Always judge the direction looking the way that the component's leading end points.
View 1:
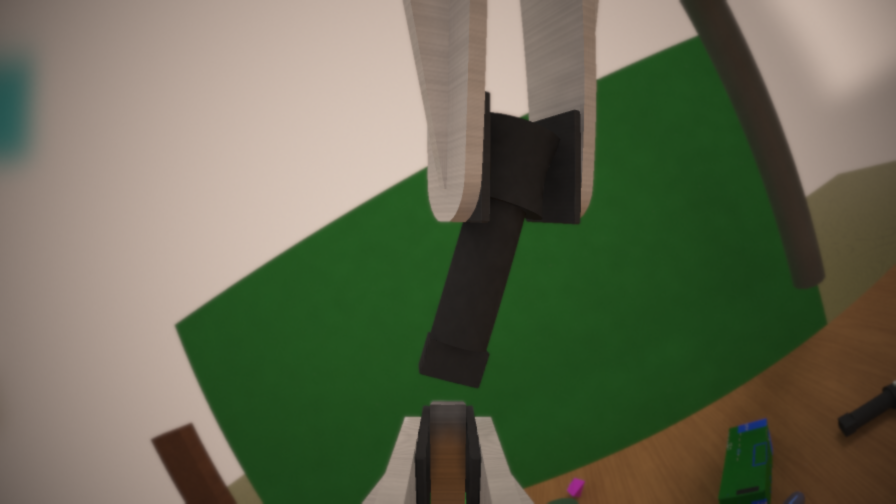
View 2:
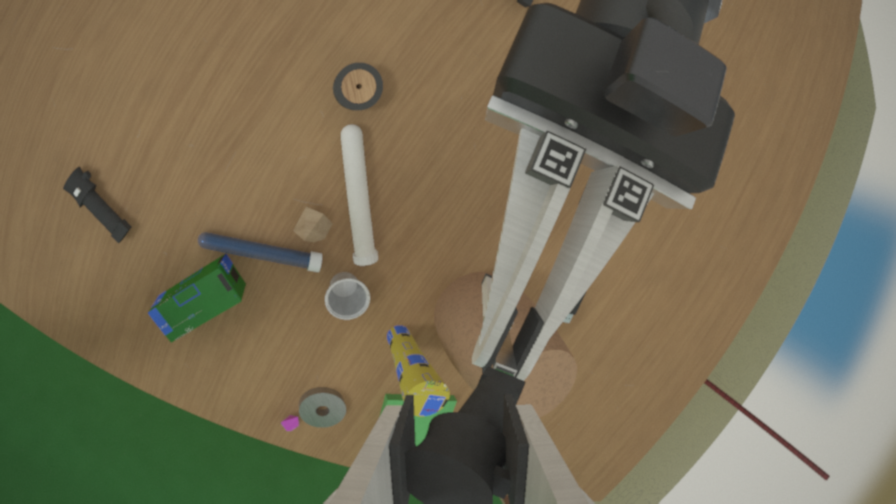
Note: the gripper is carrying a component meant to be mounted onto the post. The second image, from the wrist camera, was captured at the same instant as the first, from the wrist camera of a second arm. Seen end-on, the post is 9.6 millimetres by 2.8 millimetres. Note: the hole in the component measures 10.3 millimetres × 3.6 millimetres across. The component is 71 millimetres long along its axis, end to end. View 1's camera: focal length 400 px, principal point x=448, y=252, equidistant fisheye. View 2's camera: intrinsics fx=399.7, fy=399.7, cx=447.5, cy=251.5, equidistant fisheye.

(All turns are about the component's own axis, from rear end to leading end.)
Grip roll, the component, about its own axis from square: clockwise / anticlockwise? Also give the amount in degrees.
20° clockwise
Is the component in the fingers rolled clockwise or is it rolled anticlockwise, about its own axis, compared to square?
Clockwise
